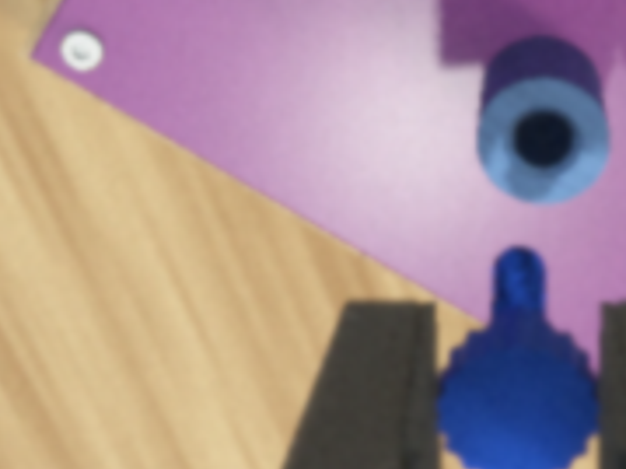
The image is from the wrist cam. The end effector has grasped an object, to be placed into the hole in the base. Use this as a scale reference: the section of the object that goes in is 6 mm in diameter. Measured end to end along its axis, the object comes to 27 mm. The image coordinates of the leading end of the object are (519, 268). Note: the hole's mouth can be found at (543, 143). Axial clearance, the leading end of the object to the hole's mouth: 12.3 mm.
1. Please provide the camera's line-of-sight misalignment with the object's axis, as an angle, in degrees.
28

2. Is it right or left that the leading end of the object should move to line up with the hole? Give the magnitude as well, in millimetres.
2.8 mm right

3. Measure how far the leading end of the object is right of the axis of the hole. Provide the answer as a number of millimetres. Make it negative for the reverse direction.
-2.8

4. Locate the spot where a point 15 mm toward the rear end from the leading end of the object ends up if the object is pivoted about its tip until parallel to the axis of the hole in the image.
(518, 343)

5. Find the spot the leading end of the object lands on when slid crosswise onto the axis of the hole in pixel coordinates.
(544, 188)

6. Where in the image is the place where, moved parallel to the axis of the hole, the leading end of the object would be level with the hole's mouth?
(519, 217)

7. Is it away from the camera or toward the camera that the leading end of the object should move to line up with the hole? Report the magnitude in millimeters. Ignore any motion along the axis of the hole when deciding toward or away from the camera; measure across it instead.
9.4 mm toward

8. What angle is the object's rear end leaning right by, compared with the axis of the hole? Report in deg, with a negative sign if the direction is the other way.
0

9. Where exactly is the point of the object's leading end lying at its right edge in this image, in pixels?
(546, 268)
